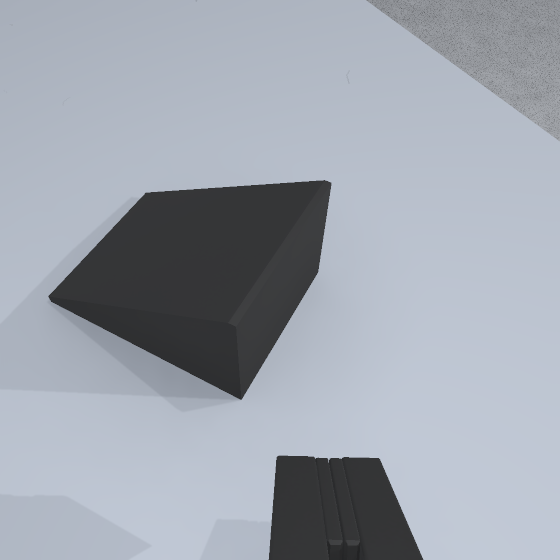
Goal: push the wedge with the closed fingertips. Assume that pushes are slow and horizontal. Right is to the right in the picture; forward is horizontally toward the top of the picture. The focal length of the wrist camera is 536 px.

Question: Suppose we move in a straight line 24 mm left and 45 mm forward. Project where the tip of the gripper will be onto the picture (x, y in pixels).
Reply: (218, 298)

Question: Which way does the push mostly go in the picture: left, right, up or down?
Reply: up

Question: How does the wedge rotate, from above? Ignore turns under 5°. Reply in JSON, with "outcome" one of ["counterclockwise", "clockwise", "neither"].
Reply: {"outcome": "clockwise"}

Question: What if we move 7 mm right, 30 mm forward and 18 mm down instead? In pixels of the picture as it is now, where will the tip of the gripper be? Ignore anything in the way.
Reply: (339, 388)

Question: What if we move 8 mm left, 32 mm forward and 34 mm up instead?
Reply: (290, 255)
